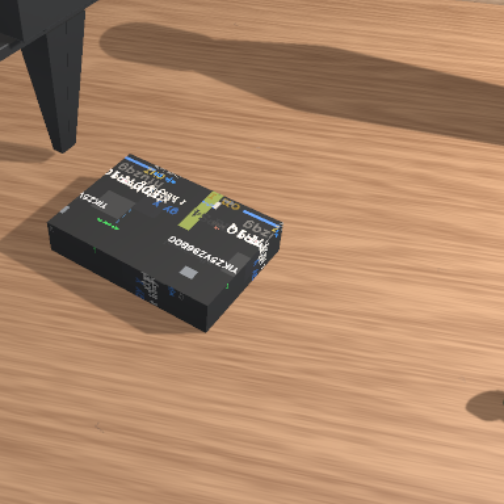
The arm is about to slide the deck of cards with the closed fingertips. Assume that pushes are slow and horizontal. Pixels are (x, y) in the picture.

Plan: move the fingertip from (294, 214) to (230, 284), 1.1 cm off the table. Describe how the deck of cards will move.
It slides, and turns clockwise by about 40° (seen from above).
